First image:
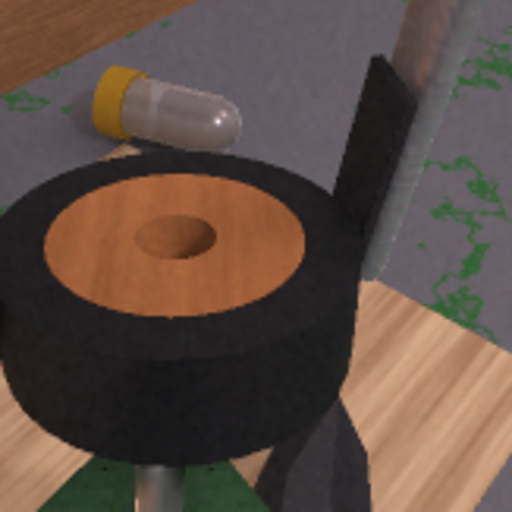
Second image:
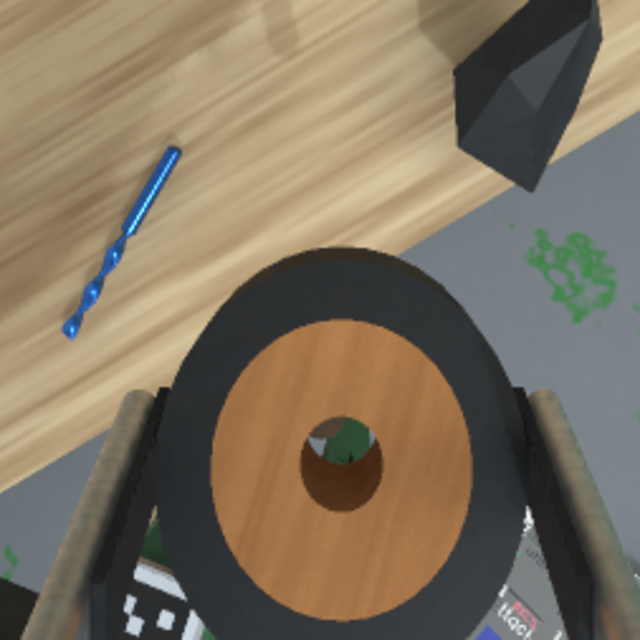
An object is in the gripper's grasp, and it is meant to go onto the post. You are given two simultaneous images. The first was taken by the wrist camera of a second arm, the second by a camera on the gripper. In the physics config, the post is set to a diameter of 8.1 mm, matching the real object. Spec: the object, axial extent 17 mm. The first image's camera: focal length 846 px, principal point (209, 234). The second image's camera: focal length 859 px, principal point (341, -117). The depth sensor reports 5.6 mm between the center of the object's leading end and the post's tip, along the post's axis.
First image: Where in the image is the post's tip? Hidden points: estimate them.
(157, 373)

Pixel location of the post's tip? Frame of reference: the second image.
(321, 409)

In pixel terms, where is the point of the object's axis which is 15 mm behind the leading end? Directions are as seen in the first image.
(175, 247)

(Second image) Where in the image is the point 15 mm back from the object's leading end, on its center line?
(341, 458)

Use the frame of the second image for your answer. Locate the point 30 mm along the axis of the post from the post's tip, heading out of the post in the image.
(315, 486)

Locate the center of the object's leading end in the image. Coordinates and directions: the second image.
(341, 421)

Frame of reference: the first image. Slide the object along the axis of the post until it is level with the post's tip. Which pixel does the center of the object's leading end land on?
(178, 369)

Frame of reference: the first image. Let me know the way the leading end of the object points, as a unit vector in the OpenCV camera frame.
[0.00, 0.84, 0.54]

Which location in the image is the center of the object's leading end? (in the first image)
(178, 338)

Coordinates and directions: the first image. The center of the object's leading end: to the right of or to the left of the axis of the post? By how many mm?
Right, 3.0 mm

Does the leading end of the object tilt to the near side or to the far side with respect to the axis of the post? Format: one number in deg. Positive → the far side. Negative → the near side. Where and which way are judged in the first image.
0

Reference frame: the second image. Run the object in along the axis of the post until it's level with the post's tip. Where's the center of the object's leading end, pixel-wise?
(341, 410)

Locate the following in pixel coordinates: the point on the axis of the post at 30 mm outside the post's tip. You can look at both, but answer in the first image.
(149, 186)
